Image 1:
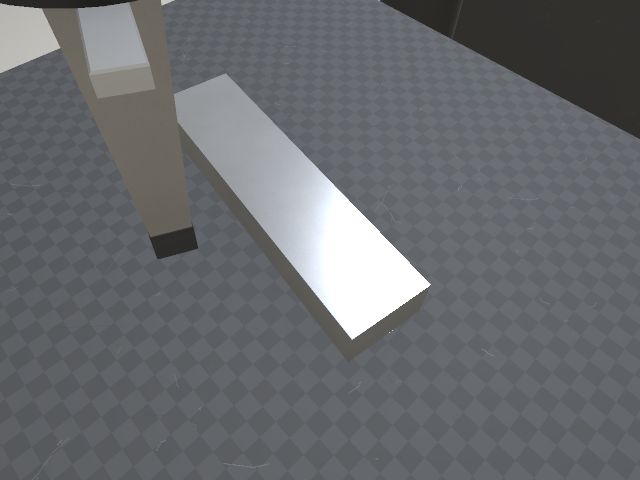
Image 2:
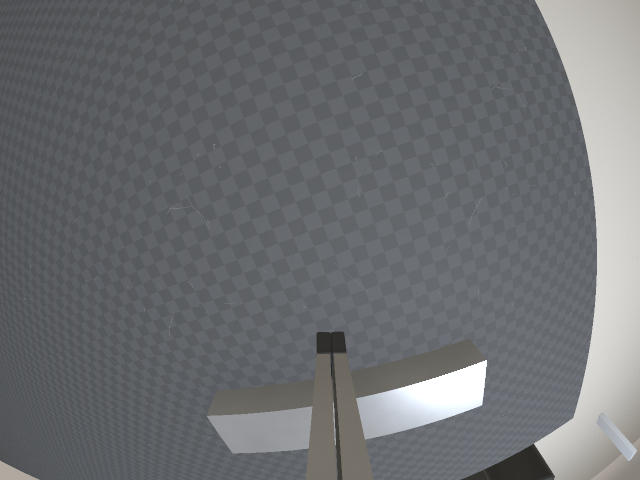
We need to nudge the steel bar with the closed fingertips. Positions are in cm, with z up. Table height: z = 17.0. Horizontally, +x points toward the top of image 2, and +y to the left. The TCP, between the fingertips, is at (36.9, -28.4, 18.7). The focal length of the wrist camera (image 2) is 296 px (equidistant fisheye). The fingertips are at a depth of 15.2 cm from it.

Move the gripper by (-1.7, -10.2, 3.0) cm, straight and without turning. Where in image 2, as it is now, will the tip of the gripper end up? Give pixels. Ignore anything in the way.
(511, 383)

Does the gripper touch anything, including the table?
No

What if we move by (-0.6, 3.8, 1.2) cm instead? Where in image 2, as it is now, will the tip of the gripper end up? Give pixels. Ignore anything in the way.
(257, 366)

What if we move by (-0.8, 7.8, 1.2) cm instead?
(187, 363)
